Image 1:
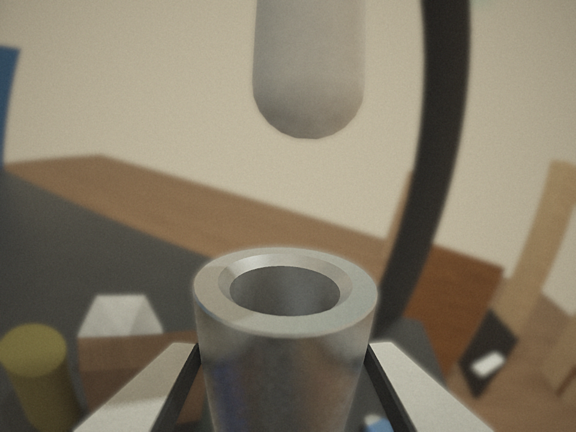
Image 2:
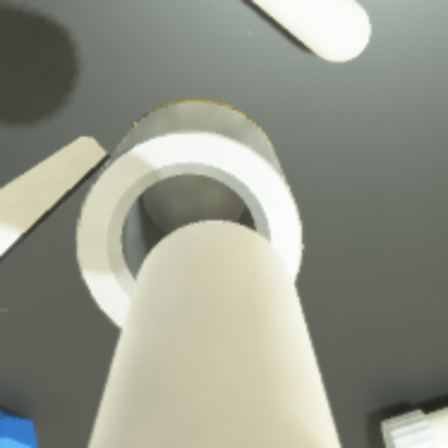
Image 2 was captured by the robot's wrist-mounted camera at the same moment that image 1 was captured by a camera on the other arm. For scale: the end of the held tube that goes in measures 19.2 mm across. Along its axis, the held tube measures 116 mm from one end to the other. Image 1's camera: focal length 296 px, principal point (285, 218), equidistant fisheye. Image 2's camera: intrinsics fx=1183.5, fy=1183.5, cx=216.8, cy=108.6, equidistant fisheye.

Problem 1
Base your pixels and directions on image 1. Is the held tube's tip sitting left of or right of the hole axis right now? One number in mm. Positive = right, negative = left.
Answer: 2.4
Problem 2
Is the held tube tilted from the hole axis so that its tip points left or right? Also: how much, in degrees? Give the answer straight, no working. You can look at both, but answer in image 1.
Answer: 0.0°
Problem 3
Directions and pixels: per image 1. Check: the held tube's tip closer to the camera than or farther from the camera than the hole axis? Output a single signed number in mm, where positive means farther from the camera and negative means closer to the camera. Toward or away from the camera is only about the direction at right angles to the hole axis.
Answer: 2.9
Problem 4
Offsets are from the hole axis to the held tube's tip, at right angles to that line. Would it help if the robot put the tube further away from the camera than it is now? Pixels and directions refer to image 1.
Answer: No
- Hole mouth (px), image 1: (285, 278)
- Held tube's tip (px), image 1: (306, 139)
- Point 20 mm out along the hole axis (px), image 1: (290, 166)
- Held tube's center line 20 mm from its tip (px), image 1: (310, 28)
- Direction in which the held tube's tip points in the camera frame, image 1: [-0.04, 0.96, 0.26]
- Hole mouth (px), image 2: (189, 244)
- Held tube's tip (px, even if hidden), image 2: (214, 282)
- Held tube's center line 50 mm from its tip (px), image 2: (214, 417)
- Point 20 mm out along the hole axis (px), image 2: (185, 274)
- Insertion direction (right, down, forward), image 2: [0.00, -0.09, 1.00]
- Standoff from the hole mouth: 24.5 mm
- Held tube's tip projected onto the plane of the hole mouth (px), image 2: (214, 243)
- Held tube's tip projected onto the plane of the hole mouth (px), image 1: (298, 272)
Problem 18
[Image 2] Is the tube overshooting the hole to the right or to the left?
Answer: right
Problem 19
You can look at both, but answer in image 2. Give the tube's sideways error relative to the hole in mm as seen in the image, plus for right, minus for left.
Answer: +3.7 mm
